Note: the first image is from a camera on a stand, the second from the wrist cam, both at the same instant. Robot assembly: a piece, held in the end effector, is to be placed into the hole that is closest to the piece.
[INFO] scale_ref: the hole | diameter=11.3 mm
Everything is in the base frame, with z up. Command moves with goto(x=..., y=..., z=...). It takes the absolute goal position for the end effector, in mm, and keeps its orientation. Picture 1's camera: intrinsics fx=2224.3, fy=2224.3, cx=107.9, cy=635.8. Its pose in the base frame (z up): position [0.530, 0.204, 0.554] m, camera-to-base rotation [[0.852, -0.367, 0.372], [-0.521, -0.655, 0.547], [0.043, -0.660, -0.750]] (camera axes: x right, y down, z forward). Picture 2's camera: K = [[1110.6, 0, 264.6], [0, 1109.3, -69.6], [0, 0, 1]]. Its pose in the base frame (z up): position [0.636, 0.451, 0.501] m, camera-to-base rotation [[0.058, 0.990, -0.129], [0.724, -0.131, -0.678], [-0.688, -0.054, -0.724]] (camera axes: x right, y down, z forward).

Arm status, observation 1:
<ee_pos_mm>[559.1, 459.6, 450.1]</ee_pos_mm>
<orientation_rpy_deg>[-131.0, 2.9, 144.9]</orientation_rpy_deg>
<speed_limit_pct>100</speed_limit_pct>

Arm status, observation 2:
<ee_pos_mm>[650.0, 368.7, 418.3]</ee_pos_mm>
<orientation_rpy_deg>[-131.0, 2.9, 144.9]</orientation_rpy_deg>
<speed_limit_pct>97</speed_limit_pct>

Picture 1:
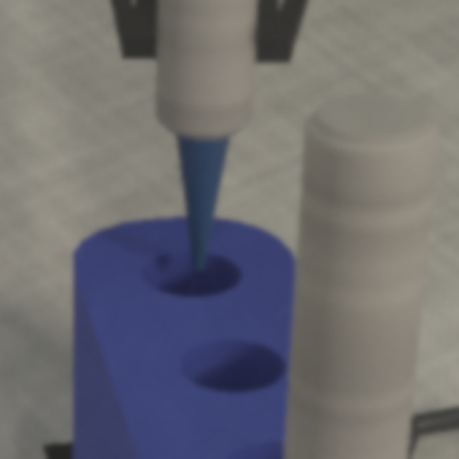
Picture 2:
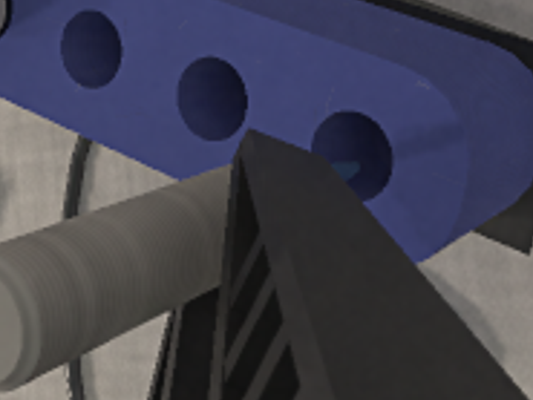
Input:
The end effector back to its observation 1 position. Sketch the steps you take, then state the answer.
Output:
Now at [650.0, 368.7, 418.3]
Move by [-90.9, 90.9, 31.8]
x: 650.0 - 90.9 = 559.1
y: 368.7 + 90.9 = 459.6
z: 418.3 + 31.8 = 450.1
So: goto(x=559.1, y=459.6, z=450.1)

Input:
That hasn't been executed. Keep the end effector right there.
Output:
goto(x=650.0, y=368.7, z=418.3)
